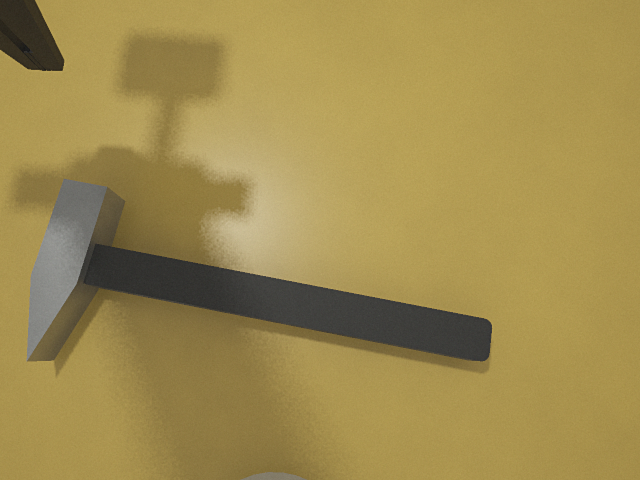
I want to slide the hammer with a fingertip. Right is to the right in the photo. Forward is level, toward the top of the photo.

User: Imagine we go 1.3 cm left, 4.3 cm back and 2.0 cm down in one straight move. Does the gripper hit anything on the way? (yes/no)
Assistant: no
